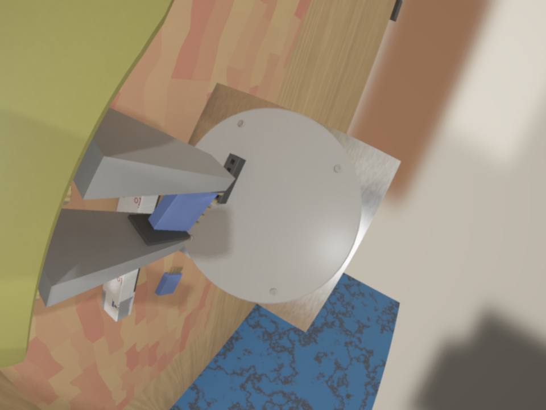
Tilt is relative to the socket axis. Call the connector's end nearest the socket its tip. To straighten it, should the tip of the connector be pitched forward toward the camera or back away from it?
The tip should be pitched back away from the camera.

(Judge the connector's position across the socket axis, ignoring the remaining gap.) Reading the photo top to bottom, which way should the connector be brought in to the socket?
Toward the top

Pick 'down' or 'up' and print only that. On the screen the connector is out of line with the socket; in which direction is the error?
down

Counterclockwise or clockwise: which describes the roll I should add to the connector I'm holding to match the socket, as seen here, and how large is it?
Counterclockwise, 14.9°.

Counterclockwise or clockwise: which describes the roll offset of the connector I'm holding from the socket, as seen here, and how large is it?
Clockwise, 14.9°.

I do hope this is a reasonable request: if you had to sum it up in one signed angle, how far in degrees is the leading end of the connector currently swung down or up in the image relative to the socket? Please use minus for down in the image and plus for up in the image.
-6.6°
